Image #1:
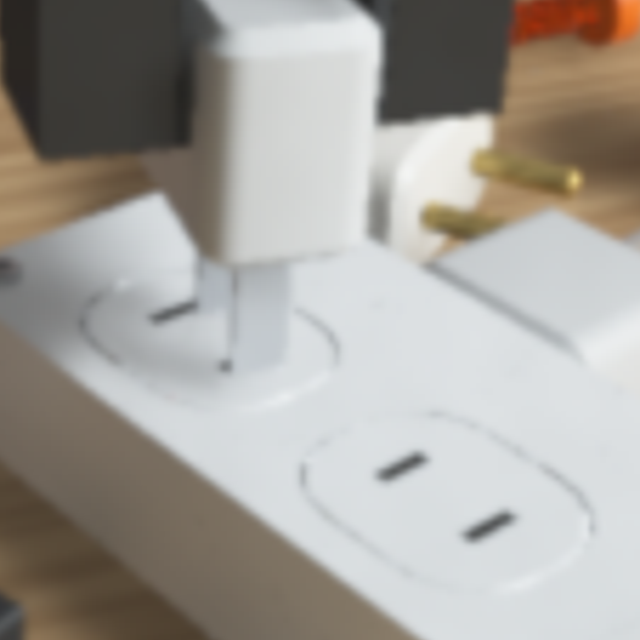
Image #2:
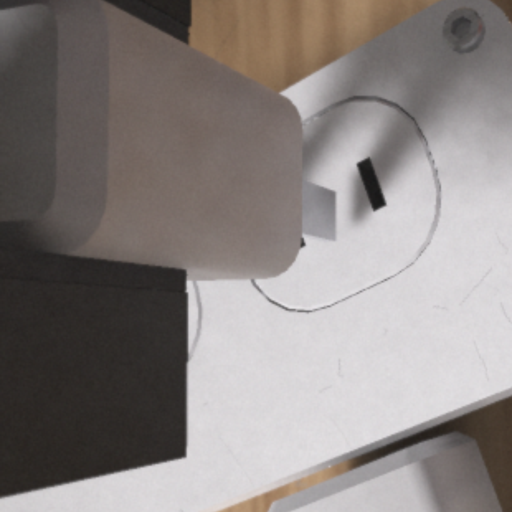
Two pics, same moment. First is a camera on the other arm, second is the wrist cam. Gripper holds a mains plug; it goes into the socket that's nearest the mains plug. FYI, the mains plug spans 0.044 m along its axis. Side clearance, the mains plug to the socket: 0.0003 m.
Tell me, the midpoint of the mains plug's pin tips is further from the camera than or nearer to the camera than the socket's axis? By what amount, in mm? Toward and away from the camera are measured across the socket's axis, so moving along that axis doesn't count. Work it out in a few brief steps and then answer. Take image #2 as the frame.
Image #2: tip at (289, 219), socket at (330, 205)
Image #1: tip at (239, 339), socket at (208, 335)
Let g be the gap along the axis, d the offset away from image #2's camera, and s the offset downward in image #2
s ≈ 3.3 mm
In image #2 it looks 4.4 mm out along the axis: 0.55 g + 0.83 d - 0.03 s = 4.4
In image #1 it looks -0.4 mm out along the axis: 0.85 g - 0.53 d + 0.01 s = -0.4
Solving: g = 2.0 mm, d = 4.1 mm
Final answer: 4.1 mm further

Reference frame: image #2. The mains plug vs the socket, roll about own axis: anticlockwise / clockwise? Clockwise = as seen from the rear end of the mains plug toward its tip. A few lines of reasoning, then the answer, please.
Across its tip, its midline runs from (289, 243) to (289, 195)
Matched to the socket, that would run from (297, 241) to (281, 197)
So it's rolled about 22° clockwise
Final answer: clockwise

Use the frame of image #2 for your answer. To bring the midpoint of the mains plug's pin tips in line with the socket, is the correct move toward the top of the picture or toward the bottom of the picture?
up
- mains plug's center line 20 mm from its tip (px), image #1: (247, 181)
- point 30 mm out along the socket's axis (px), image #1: (218, 98)
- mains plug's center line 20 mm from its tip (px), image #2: (173, 189)
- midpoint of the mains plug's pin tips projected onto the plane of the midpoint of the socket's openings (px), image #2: (298, 222)
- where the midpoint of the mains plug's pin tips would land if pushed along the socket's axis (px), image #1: (238, 354)
